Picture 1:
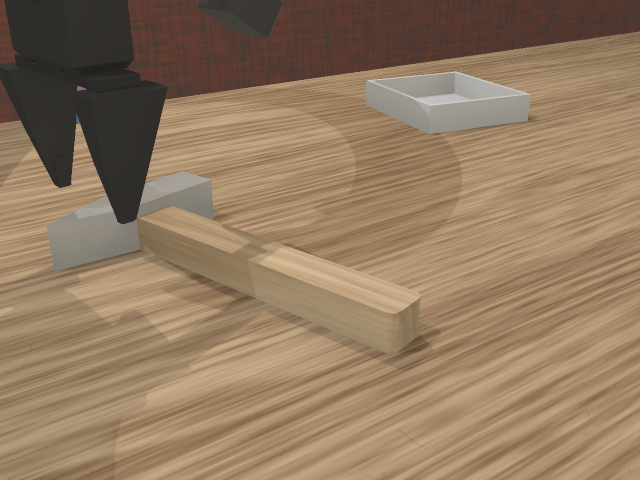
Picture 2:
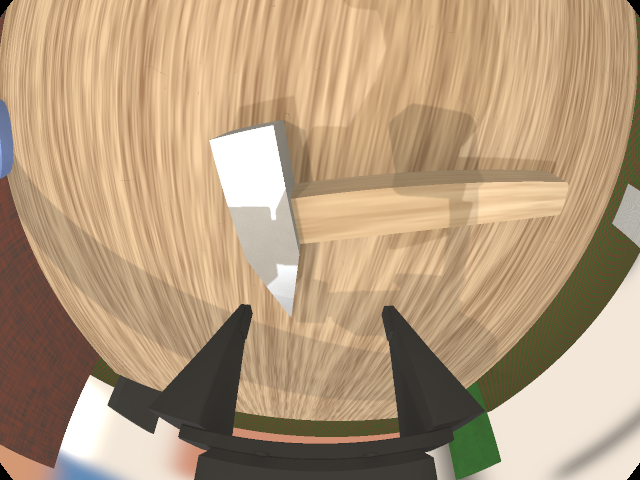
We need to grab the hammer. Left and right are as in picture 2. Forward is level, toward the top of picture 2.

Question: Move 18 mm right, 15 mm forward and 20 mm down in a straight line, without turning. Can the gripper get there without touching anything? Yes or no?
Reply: No
